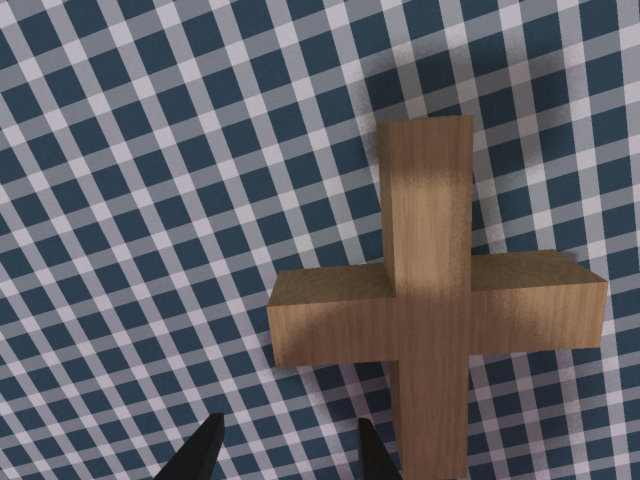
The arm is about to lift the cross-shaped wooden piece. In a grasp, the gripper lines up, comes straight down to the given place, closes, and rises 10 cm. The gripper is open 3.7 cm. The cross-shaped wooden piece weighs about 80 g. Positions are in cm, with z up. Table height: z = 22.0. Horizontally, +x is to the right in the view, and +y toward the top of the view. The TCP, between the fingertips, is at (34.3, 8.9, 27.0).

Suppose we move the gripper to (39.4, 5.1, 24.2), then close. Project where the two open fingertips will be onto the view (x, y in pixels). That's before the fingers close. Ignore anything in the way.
(386, 452) and (486, 456)

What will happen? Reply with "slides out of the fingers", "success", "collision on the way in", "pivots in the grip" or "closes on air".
success
